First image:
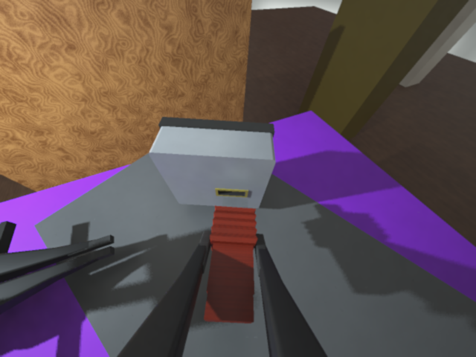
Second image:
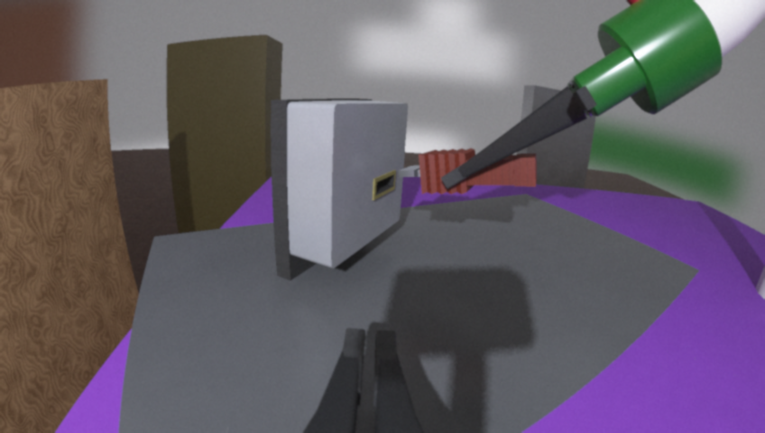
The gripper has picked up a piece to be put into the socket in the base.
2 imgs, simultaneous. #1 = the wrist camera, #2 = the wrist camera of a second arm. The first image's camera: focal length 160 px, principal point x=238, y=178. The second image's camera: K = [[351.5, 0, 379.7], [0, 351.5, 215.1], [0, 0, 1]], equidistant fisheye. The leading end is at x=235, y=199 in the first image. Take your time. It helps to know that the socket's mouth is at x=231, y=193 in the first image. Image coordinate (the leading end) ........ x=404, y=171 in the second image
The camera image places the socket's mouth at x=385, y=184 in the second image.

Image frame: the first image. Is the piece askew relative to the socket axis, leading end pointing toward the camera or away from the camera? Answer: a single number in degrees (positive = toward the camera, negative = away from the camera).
-11
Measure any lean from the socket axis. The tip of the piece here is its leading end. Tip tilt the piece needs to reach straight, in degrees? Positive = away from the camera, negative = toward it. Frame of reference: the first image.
-11°
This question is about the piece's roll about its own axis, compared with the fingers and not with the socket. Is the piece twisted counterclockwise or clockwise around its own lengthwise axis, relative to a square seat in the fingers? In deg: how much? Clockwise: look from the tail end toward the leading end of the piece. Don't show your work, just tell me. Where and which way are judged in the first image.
Clockwise, 1°
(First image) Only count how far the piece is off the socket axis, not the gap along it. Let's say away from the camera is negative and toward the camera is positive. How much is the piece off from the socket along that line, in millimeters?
+11.7 mm
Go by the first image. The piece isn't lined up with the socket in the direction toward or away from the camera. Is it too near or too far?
Too near
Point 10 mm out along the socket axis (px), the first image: x=231, y=201
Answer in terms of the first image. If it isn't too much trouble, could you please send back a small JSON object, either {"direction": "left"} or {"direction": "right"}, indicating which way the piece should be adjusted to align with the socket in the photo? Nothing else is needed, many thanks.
{"direction": "left"}
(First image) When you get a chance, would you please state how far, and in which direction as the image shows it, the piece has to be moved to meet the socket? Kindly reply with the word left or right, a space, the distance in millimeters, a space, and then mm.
left 4.7 mm
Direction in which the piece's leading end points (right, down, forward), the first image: [0.03, -0.71, 0.70]
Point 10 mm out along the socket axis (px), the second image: x=397, y=186
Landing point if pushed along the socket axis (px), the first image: x=236, y=188
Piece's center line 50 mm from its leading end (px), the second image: x=469, y=169
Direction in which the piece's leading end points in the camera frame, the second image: [-0.89, -0.02, 0.46]
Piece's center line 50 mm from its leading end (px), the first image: x=232, y=246
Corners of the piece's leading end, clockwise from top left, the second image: x=397, y=170, x=410, y=166, x=411, y=171, x=398, y=176
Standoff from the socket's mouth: 13.1 mm
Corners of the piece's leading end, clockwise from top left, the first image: x=223, y=197, x=247, y=198, x=246, y=201, x=223, y=199
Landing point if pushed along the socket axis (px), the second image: x=389, y=168
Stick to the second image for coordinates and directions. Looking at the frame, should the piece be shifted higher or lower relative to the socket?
Lower
